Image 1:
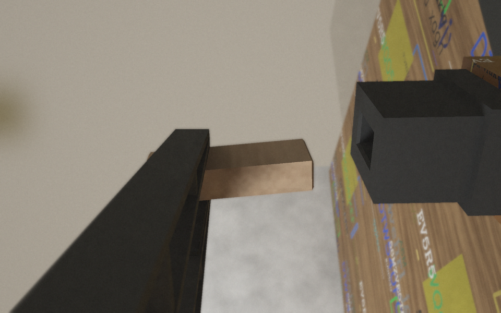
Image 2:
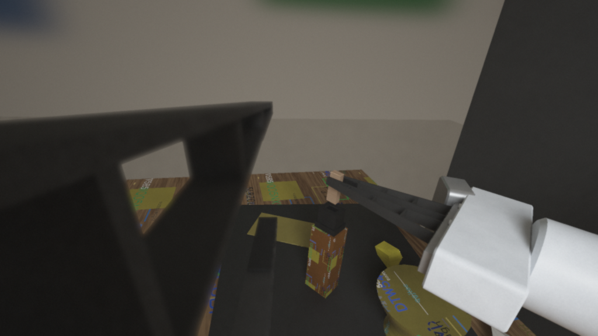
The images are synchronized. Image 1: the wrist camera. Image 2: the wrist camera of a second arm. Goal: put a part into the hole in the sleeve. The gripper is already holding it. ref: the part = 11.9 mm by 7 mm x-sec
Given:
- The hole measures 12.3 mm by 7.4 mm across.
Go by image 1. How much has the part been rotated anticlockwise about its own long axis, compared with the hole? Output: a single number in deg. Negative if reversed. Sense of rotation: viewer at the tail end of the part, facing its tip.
1
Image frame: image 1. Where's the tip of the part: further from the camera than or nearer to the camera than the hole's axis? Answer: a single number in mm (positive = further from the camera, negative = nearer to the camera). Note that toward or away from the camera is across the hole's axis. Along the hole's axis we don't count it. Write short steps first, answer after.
Image 1: tip at (309, 163), hole at (364, 138)
Image 2: tip at (332, 201), hole at (332, 208)
Let g be the gap along the axis, d the offset away from image 1's camera, and s the offset downward in image 1
s ≈ 5.2 mm
In image 1 it looks 11.8 mm out along the axis: 0.97 g + 0.24 d - 0.01 s = 11.8
In image 2 it looks -0.9 mm across the axis (right is positive): -1.0 d - 0.09 s = -0.9
Solving: g = 12.1 mm, d = 0.4 mm
Answer: 0.4
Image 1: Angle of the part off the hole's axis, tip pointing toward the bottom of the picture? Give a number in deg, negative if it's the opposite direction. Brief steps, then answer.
Tip at (309, 163)
20 mm back along its center line: (219, 171)
If it were straight, that would be at (218, 164)
The difference has a component of 6.4 px toward the bottom of the picture
At about 4.53 px/mm, that's 6.4 / 4.53 = 1.4 mm
Its tail end leans asin(1.4 / 20) = 4° that way, so its tip points toward the top of the picture
Answer: -4
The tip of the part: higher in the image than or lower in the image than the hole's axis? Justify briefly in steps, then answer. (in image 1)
Tip at (309, 163), hole at (364, 138)
Gap along the axis ≈ 12.1 mm
Pushed straight in, it lands at (364, 162)
Its miss has a component of 23.5 px toward the bottom of the picture
Scale that way ≈ 4.54 px/mm
Offset = 23.5 / 4.54 = 5.2 mm
Answer: Lower
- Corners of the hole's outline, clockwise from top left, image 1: (359, 112), (373, 134), (369, 166), (356, 142)
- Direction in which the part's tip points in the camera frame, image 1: [1.00, -0.09, 0.02]
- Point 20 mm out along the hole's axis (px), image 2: (334, 192)
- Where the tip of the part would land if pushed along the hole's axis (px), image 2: (331, 210)
